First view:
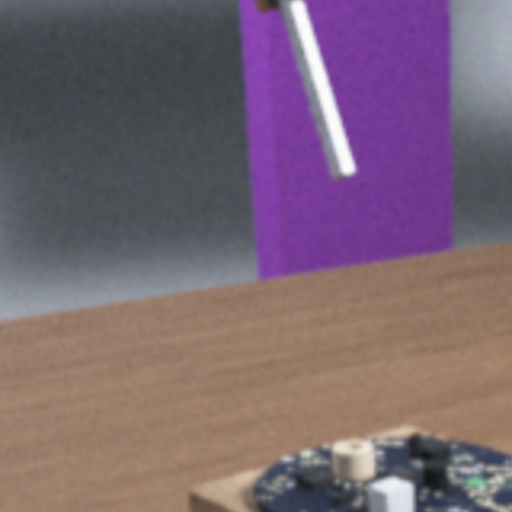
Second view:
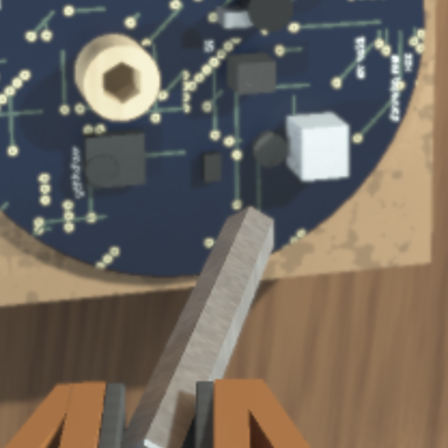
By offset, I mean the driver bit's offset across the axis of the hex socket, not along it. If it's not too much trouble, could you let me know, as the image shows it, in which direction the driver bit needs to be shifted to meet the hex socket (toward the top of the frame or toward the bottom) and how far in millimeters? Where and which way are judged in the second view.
Toward the bottom of the frame, 1 mm
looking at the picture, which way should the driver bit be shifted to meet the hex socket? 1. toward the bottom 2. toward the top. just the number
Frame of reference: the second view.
1
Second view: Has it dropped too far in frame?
No
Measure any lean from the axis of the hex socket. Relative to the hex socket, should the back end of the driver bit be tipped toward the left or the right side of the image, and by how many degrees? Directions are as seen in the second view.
Toward the right side, 23 degrees
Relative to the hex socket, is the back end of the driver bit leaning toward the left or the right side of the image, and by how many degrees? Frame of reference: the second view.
Toward the left side, 23 degrees
